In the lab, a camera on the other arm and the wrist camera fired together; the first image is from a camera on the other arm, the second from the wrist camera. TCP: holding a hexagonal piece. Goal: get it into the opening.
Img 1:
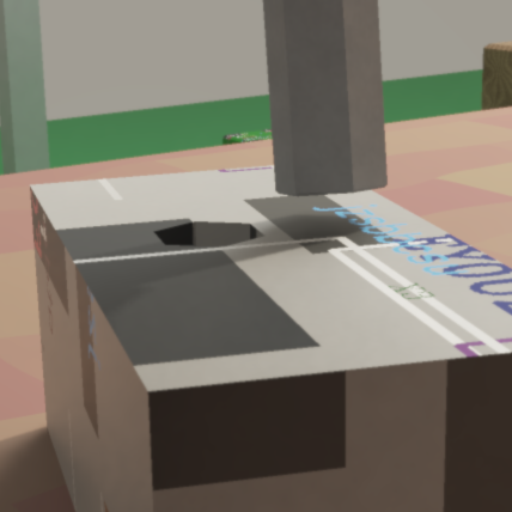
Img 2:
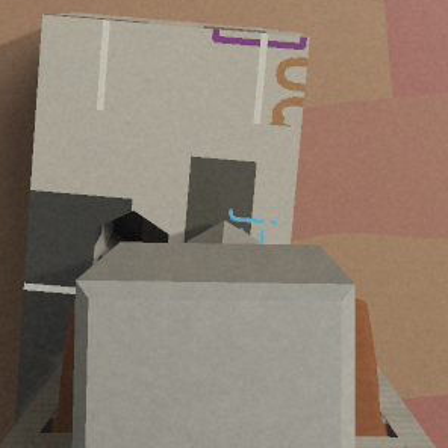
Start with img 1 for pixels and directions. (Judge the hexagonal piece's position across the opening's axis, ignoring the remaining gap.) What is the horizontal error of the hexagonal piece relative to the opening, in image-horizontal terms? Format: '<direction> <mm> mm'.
right 14 mm

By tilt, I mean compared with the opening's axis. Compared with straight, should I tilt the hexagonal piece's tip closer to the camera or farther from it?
Farther from the camera.

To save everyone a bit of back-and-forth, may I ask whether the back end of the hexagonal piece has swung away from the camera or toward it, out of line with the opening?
Away

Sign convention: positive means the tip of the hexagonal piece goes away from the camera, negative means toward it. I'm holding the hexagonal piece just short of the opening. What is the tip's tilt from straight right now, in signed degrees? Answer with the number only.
-8

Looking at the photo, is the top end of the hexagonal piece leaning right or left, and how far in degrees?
Left, 3°

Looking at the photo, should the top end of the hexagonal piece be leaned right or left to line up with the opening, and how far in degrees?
Right, 3°

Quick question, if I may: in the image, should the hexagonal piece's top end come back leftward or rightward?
It should come back 3° rightward.

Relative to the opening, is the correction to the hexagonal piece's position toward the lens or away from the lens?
Toward the lens

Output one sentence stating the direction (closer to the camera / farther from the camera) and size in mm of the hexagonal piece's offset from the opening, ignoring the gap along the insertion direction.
The hexagonal piece is 5 mm farther from the camera.
